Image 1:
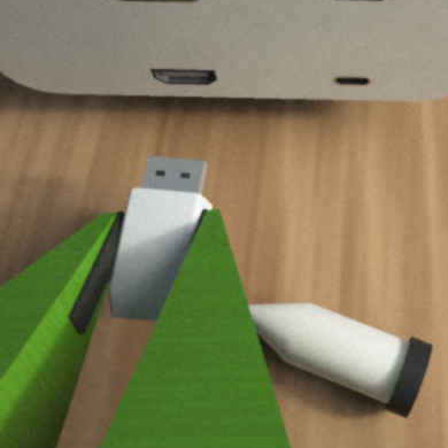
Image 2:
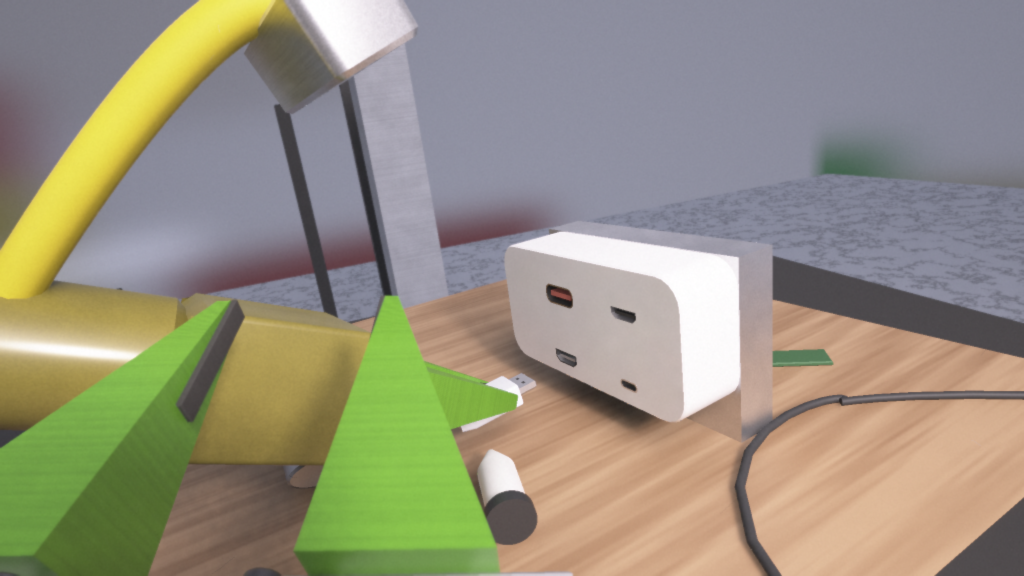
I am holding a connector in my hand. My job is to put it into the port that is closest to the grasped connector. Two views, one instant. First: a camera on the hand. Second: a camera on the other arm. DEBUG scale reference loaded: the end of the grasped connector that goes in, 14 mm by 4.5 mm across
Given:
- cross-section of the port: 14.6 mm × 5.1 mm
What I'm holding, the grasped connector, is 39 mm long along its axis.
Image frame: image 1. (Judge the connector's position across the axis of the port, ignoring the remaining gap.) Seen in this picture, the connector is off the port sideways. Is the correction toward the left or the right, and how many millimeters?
Toward the left, 1.1 mm
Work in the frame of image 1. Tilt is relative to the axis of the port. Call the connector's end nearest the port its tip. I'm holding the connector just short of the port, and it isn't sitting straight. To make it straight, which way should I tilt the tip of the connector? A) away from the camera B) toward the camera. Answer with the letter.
A
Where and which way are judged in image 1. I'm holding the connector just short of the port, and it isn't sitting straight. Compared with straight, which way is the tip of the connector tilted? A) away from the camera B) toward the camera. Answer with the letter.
B
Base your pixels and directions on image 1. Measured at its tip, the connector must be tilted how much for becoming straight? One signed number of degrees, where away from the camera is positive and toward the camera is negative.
+10°
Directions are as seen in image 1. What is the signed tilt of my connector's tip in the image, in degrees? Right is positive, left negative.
4°
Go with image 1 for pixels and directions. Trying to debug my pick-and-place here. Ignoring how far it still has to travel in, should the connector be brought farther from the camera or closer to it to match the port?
Closer
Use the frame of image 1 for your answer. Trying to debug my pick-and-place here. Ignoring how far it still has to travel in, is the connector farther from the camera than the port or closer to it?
Farther
